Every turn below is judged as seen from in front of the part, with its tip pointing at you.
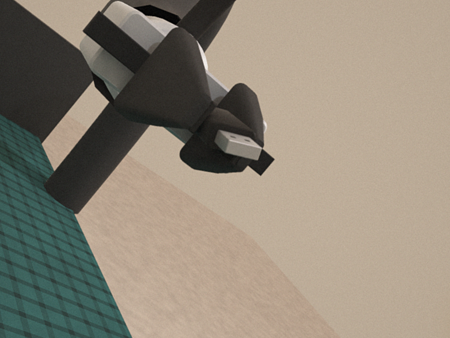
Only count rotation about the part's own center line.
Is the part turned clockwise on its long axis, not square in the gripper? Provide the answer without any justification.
no
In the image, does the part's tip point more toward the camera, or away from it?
toward
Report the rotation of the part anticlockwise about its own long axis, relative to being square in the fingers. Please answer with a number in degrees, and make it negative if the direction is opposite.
23.5
